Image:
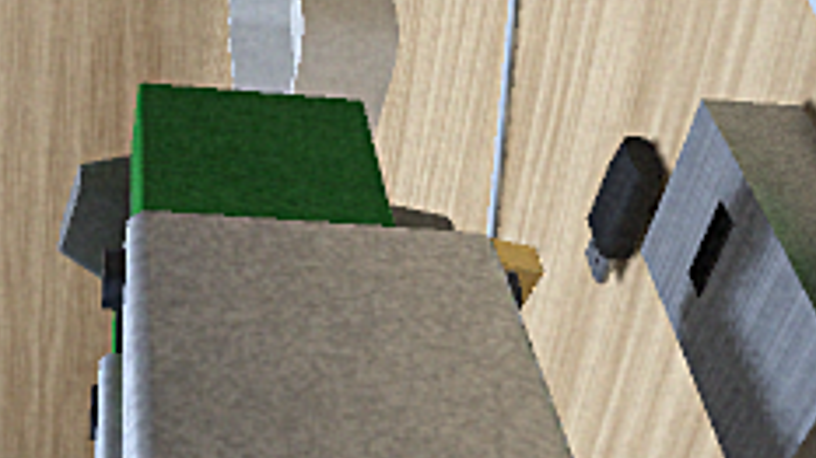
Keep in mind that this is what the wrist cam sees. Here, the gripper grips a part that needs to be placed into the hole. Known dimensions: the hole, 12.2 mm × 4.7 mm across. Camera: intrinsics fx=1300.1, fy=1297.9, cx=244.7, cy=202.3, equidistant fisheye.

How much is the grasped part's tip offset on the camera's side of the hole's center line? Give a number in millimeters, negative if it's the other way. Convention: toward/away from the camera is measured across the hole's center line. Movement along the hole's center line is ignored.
-5.8
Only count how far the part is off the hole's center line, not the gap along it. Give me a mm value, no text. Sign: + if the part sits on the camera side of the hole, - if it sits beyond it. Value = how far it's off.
-5.8
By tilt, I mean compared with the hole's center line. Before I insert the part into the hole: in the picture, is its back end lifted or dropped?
Lifted
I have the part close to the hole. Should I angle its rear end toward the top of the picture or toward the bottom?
Bottom
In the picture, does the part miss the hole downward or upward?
It misses downward in the picture.
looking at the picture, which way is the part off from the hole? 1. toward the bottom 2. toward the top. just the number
1
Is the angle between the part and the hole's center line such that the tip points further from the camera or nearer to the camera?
further
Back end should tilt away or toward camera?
away
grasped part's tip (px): (518, 294)
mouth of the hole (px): (709, 249)
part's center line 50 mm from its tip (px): (104, 215)
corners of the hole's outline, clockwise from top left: (720, 198), (734, 225), (699, 299), (687, 272)
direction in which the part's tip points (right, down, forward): [0.95, 0.19, 0.25]
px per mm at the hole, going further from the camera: 3.9
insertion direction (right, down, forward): [0.99, 0.03, 0.13]
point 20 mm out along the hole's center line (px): (557, 245)
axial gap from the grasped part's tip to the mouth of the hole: 22.5 mm
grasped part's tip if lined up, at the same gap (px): (536, 245)
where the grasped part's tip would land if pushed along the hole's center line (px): (687, 297)
